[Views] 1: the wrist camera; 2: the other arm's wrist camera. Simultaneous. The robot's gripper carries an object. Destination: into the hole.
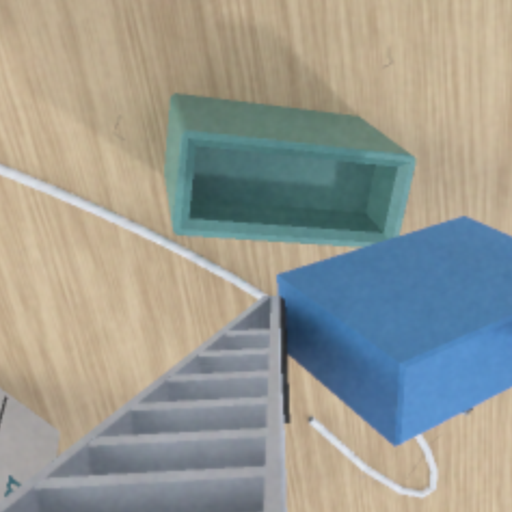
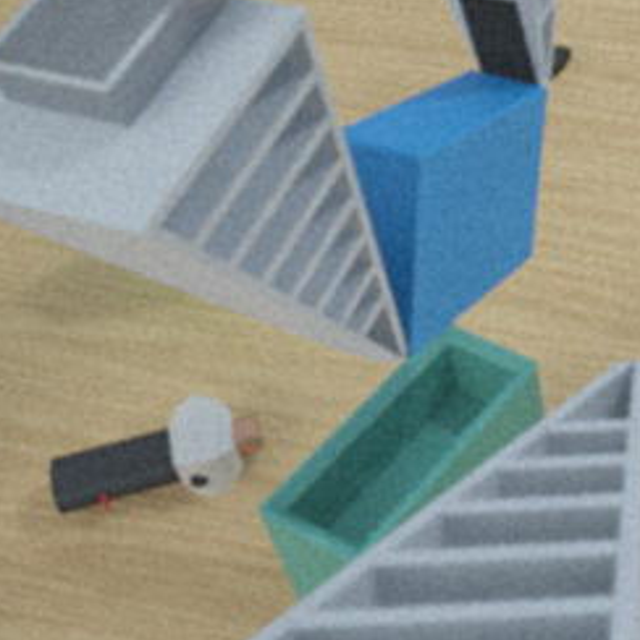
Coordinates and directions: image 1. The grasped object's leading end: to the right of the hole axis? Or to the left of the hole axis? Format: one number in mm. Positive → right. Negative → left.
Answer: +9.0
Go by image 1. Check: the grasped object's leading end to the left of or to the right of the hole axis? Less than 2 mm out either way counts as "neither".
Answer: Right
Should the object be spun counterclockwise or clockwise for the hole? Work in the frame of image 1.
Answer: Clockwise
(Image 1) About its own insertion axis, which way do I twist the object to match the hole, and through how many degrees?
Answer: Clockwise, through 10.9 degrees.
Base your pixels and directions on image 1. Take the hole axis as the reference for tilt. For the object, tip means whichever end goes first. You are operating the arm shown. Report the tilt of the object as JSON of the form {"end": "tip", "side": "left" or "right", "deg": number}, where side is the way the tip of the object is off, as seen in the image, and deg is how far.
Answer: {"end": "tip", "side": "left", "deg": 20.8}
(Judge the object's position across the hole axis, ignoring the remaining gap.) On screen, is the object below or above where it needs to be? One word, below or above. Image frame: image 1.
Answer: below
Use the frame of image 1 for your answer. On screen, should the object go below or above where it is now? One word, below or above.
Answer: above
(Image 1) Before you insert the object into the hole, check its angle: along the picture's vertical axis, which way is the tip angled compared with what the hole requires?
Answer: Up
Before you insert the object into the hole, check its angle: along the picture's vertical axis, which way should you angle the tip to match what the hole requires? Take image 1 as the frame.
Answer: Down
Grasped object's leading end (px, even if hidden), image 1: (375, 276)
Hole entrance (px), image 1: (297, 194)
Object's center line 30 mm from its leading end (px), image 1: (487, 344)
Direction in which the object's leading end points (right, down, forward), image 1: [-0.57, -0.38, 0.73]
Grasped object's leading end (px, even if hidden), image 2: (437, 294)
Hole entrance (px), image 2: (405, 431)
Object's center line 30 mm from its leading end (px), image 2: (446, 133)
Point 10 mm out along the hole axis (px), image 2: (395, 397)
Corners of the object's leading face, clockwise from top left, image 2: (329, 335), (460, 241), (527, 260), (408, 358)
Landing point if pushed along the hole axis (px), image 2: (462, 407)
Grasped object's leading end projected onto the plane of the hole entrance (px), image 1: (334, 221)
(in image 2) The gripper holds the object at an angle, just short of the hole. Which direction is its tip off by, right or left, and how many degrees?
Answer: Left, 14.2 degrees
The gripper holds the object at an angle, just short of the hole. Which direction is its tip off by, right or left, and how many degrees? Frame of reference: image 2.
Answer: Left, 14.2 degrees
